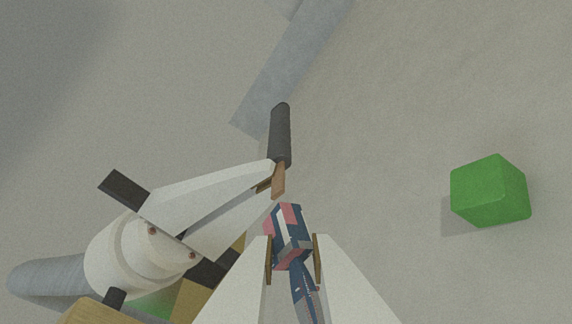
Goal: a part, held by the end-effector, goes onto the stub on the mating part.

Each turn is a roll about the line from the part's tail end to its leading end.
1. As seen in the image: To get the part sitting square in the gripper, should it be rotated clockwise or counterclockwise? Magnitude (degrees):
Counterclockwise, 32 degrees
